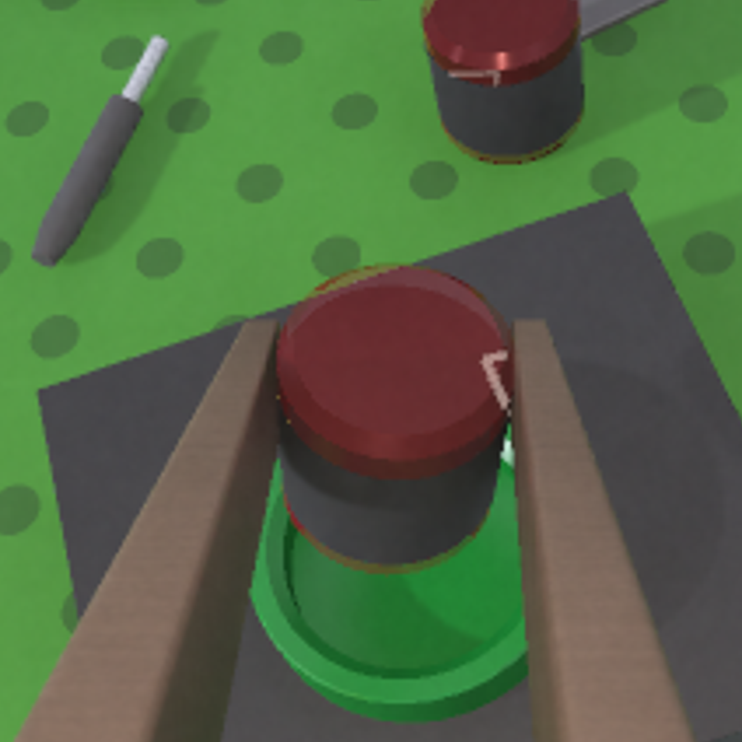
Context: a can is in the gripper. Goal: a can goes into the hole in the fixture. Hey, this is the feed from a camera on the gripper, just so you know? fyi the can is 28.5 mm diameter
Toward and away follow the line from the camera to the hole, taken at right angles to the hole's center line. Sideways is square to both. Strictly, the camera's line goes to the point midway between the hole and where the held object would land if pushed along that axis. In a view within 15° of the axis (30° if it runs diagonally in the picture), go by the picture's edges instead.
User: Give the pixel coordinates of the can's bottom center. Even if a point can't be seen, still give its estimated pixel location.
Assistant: (388, 485)
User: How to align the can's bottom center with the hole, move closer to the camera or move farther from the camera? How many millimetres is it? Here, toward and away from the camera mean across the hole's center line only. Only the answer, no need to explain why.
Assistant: 2.4 mm closer
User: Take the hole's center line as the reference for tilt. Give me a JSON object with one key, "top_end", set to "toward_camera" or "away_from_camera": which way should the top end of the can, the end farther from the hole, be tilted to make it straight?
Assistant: {"top_end": "toward_camera"}
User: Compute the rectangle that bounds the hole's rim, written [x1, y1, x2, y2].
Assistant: [280, 418, 536, 664]
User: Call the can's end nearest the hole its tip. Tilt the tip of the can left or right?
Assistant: Right
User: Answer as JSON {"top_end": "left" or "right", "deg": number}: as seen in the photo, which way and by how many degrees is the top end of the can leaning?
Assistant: {"top_end": "right", "deg": 12.5}
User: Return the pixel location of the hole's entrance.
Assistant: (407, 535)
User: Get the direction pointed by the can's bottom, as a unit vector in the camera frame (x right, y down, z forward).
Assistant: [-0.07, 0.62, 0.78]
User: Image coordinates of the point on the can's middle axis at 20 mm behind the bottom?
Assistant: (394, 402)
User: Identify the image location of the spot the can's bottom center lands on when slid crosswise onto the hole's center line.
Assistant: (394, 500)
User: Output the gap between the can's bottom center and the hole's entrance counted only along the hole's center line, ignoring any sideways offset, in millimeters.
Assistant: 12.7
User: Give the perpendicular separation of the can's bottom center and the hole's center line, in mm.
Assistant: 2.4
